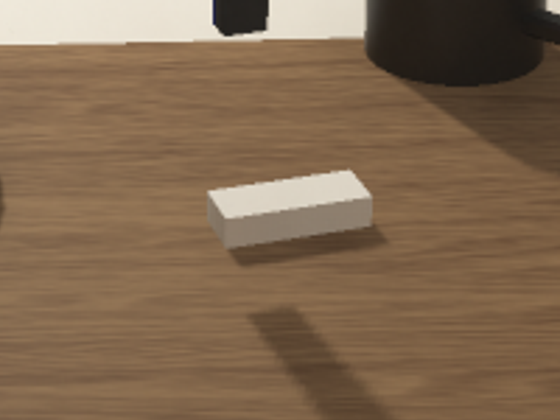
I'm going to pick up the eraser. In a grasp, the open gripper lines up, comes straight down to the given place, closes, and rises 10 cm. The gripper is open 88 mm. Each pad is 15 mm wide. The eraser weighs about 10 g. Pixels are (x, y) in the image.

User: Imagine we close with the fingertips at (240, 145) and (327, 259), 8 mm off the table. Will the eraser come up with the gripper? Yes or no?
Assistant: Yes
